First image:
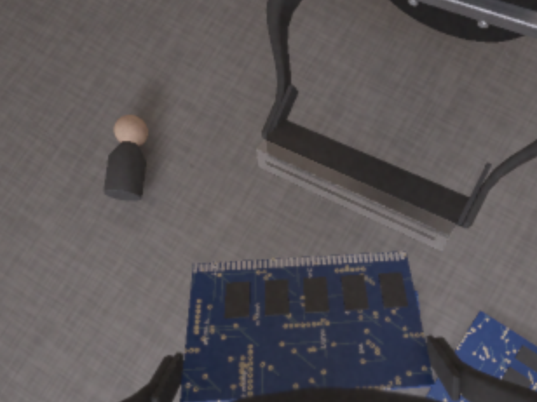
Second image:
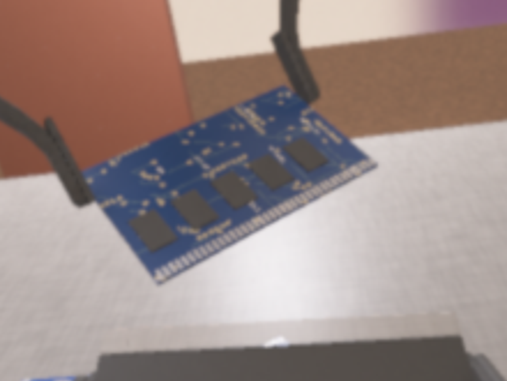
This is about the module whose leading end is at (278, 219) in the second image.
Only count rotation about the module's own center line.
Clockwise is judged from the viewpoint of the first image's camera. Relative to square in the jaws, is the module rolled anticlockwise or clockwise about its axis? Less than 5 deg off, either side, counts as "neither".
neither
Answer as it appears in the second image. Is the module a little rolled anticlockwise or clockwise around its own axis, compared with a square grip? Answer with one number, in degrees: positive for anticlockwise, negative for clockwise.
0
